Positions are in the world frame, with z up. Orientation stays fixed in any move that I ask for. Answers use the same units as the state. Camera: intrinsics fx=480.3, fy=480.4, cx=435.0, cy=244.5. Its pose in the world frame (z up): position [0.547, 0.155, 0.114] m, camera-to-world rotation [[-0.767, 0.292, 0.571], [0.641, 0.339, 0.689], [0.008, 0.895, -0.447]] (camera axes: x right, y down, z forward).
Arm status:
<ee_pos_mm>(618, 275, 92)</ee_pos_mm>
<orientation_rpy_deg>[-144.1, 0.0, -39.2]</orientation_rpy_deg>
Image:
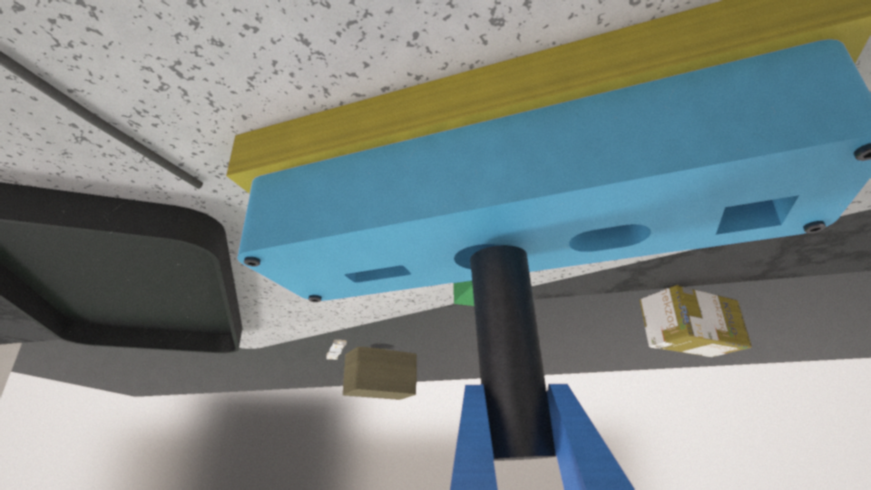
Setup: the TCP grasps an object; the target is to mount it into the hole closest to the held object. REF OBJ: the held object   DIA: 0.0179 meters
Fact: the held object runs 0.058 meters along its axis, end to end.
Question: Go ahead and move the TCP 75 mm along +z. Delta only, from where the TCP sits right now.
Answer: (0, 0, 75)

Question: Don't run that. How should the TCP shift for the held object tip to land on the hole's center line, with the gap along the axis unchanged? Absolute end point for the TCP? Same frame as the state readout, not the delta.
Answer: (625, 278, 92)

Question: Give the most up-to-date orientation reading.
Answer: [-144.1, 0.0, -39.2]
